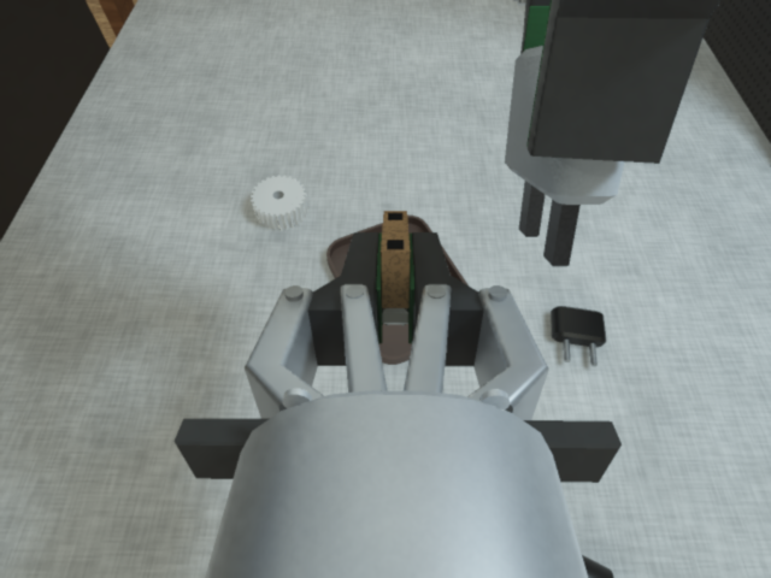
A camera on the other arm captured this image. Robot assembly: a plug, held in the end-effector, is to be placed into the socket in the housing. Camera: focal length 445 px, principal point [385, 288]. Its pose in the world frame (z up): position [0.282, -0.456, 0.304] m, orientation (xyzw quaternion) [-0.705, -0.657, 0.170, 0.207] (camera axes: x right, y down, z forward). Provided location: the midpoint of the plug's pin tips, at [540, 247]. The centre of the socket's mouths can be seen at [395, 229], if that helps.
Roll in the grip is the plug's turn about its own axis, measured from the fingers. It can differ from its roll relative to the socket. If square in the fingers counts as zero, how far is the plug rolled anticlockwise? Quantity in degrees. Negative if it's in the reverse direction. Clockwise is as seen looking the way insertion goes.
11

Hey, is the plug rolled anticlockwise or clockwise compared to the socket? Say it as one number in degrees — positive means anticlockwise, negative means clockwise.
1

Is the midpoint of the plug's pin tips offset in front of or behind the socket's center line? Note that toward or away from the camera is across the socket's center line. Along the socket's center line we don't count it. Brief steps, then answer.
Tip at [540, 247], socket at [395, 229]
Gap along the axis ≈ 1.3 mm
Pushed straight in, it lands at [539, 251]
Its miss has a component of 13.4 px toward the viewer
Scale that way ≈ 1.43 px/mm
Offset = 13.4 / 1.43 = 9.4 mm
Answer: in front

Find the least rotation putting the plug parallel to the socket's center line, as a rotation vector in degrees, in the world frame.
[1, 5, 0]

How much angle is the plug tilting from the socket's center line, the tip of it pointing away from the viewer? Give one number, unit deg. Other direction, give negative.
-5

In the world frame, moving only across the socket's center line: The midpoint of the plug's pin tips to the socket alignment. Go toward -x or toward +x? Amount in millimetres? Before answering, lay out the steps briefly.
Move to the right ≈ -39.6 mm, along [0.23, 0.96, 0.13]
Move away from the viewer ≈ 9.4 mm, along [-0.84, 0.26, -0.47]
x: -39.6 × 0.23 + 9.4 × -0.84 = -17.0 mm
Answer: -x, 17.0 mm
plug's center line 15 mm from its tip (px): [549, 189]
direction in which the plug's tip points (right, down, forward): [0.00, 0.91, 0.42]
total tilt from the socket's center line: 5 degrees
